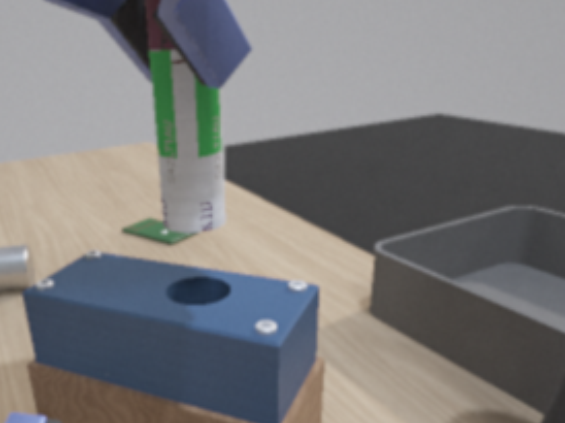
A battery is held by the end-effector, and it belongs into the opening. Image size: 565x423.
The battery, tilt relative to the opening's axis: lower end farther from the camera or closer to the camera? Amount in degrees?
0°
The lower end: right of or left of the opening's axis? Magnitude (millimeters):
Left, 0.1 mm
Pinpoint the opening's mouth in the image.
[198, 290]
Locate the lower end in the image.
[194, 223]
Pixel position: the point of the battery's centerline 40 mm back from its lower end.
[186, 78]
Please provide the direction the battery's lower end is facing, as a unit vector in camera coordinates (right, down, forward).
[0.07, 0.91, 0.42]
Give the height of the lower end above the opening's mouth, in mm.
21.8 mm
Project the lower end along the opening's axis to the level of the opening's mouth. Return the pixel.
[197, 289]
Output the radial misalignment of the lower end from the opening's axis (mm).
0.3 mm
